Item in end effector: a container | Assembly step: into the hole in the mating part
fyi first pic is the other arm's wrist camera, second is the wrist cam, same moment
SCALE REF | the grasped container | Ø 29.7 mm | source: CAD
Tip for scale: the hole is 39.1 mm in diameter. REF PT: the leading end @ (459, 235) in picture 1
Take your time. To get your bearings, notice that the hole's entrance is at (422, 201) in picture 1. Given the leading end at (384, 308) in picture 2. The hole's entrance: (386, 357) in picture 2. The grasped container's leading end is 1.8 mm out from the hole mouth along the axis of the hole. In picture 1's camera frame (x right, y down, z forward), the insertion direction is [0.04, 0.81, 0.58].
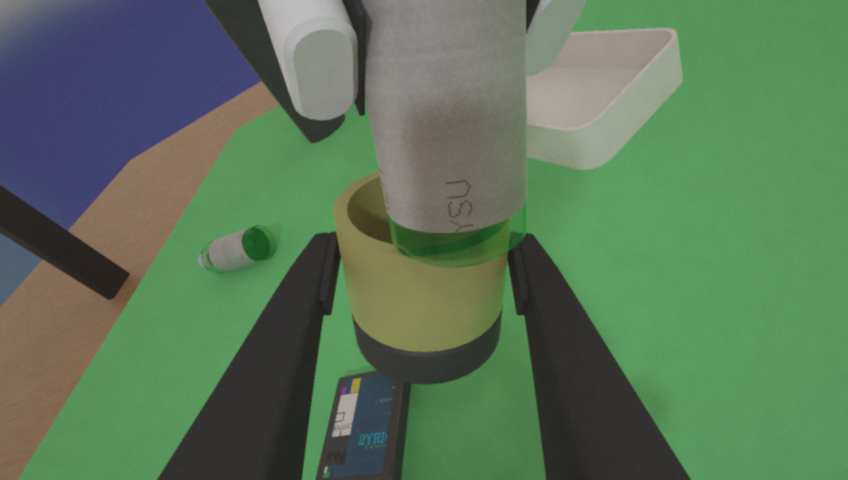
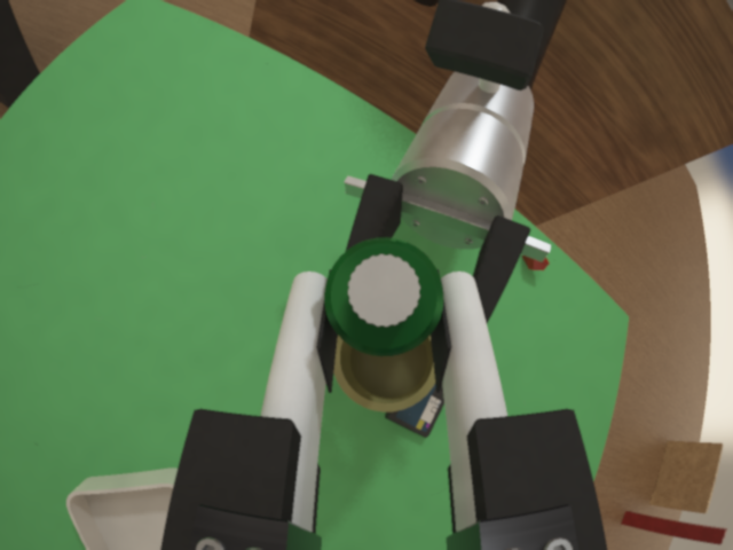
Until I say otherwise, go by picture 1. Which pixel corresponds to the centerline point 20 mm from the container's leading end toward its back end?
(450, 149)

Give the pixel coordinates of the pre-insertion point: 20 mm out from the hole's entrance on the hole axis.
(419, 128)

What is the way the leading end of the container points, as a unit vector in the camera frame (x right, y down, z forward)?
[0.12, 0.86, 0.50]

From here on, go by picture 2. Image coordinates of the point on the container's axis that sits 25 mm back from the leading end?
(384, 304)

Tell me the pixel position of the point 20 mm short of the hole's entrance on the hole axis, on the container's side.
(384, 355)

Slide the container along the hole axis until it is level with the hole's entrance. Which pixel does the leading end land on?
(384, 309)

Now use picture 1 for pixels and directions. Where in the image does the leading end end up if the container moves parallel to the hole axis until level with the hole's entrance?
(459, 242)

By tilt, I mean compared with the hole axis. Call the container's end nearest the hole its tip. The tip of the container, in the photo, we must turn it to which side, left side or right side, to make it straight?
left

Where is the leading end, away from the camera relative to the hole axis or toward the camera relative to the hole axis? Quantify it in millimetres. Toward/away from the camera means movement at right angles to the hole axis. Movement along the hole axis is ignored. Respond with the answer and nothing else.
18.2 mm toward

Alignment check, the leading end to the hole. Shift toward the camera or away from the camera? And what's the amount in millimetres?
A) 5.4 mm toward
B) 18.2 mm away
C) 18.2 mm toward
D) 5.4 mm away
B

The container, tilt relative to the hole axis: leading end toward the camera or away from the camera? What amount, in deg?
6° toward

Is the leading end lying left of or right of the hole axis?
right

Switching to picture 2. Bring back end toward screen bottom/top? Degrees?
Toward screen top, 7°

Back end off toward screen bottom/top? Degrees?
Toward screen bottom, 7°

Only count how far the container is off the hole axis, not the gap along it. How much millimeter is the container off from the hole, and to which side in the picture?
0.9 mm to the left

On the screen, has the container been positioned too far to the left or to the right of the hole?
It has been positioned too far to the left.
